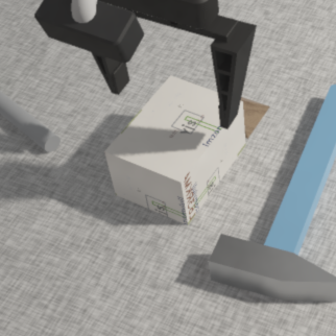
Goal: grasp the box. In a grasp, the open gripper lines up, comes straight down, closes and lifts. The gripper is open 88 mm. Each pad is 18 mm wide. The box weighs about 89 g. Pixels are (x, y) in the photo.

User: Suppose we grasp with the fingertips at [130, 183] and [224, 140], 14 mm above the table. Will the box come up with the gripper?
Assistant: No.
